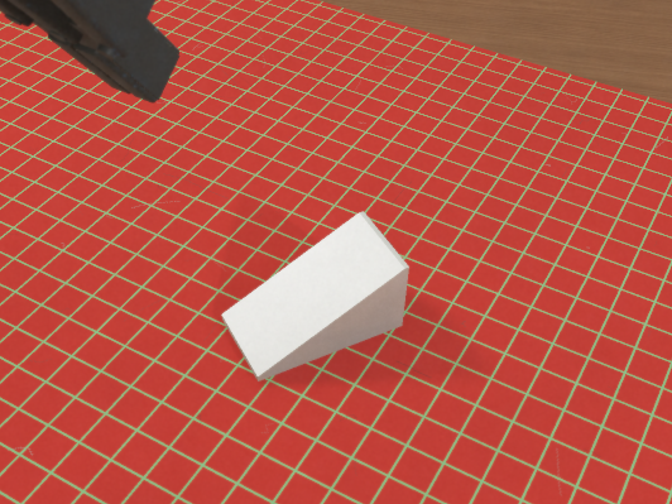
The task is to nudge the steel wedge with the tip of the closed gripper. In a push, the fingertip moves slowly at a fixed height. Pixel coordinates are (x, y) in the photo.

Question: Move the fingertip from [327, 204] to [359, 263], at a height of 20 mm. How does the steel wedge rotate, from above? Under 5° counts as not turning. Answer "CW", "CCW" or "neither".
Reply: CW
